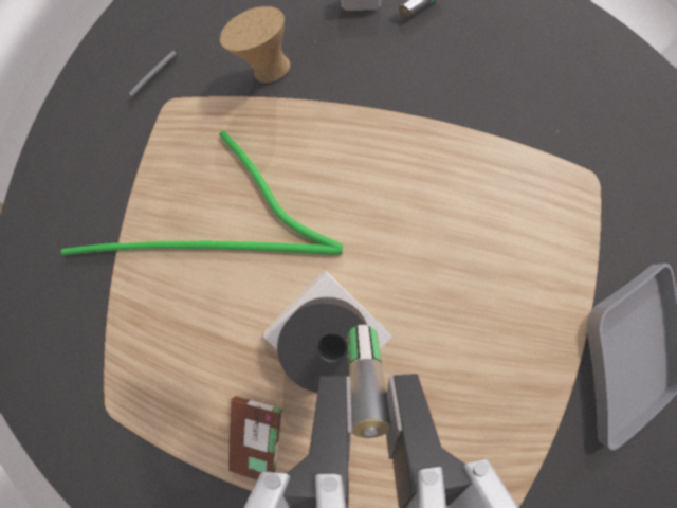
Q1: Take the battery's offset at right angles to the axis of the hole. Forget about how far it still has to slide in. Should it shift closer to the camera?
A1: No

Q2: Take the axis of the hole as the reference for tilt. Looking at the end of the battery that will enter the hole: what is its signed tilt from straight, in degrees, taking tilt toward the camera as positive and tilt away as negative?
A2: 27°

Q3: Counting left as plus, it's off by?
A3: -15.2 mm

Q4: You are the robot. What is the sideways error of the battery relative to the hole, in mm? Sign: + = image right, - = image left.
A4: +15.2 mm
